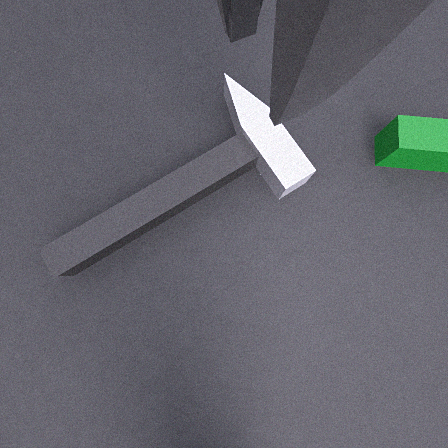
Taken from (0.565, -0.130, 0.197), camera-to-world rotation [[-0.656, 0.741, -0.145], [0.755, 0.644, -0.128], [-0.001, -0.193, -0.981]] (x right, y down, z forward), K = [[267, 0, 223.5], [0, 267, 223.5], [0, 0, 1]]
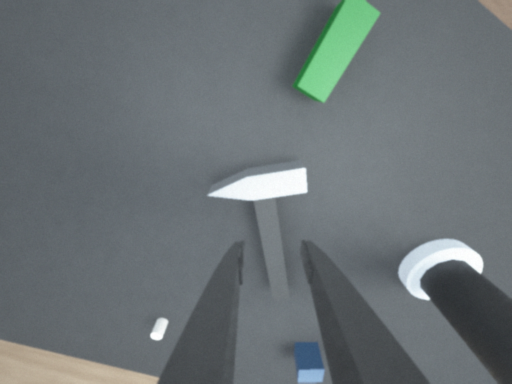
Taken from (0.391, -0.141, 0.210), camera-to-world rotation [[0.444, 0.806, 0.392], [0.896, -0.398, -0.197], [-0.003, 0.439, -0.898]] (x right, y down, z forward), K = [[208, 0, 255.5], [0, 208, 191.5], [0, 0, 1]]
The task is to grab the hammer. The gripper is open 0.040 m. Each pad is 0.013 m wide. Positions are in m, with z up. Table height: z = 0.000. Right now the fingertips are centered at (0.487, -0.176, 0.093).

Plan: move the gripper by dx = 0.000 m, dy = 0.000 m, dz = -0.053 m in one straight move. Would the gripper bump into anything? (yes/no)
no

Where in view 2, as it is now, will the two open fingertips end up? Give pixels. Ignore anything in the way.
(247, 209) and (289, 208)

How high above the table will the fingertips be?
0.040 m

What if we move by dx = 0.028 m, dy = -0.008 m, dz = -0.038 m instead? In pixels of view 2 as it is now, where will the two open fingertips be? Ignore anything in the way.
(253, 243) and (295, 242)

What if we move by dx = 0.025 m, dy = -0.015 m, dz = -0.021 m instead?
(244, 257) and (290, 256)

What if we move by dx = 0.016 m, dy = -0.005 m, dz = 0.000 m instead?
(248, 264) and (301, 263)

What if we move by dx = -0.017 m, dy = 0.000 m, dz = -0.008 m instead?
(234, 223) and (289, 222)
